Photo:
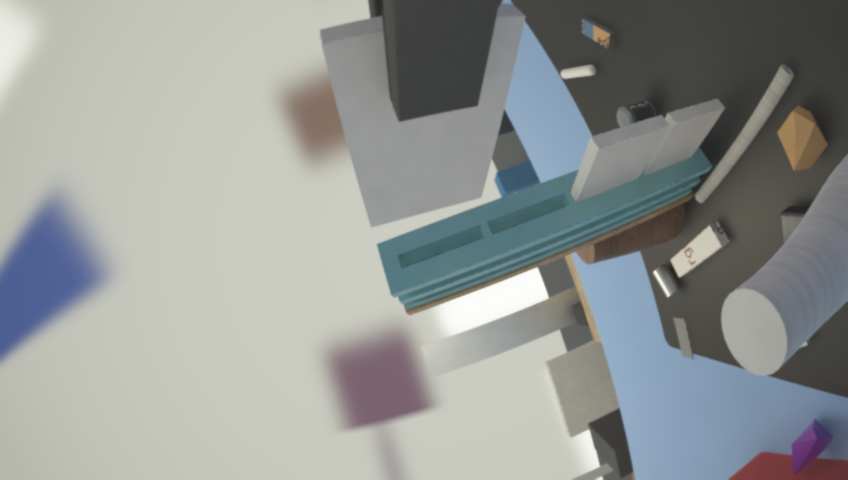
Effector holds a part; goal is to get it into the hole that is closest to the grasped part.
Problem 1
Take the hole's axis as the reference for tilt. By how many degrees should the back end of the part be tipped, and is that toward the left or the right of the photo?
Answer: 11°, toward the left.
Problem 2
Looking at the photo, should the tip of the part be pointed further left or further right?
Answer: It should be pointed further right.
